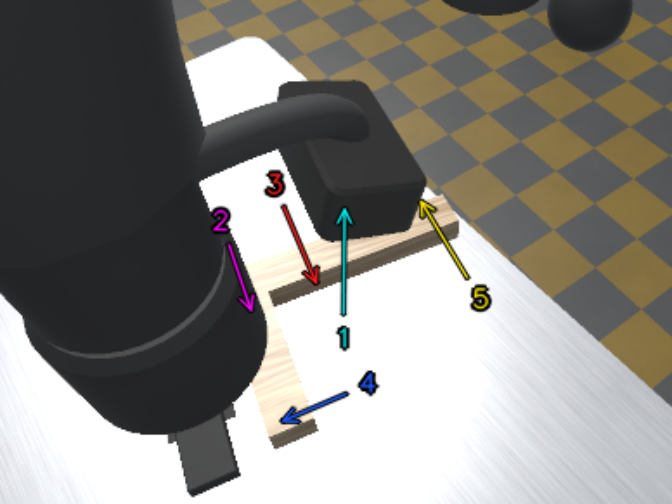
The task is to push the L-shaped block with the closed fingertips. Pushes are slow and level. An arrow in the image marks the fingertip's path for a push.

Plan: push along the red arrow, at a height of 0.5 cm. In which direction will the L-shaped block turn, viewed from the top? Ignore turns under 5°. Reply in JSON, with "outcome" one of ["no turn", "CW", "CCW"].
{"outcome": "no turn"}
